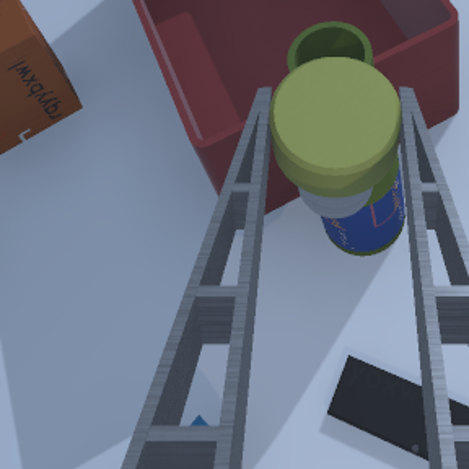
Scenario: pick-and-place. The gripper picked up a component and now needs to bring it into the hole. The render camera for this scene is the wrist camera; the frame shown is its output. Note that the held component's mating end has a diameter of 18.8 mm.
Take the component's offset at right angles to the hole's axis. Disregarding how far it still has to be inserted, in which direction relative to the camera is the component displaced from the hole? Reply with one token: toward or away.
toward

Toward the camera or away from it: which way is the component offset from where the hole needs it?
Toward

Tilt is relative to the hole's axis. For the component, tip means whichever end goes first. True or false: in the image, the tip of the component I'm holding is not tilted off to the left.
False

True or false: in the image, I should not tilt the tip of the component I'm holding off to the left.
True

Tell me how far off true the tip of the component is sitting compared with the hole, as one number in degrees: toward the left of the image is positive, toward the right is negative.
6°

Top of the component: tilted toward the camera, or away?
Toward

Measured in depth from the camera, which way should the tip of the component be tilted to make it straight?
Toward the camera

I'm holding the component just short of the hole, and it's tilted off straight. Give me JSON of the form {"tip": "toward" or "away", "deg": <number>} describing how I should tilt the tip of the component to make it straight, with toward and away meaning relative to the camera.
{"tip": "toward", "deg": 3}
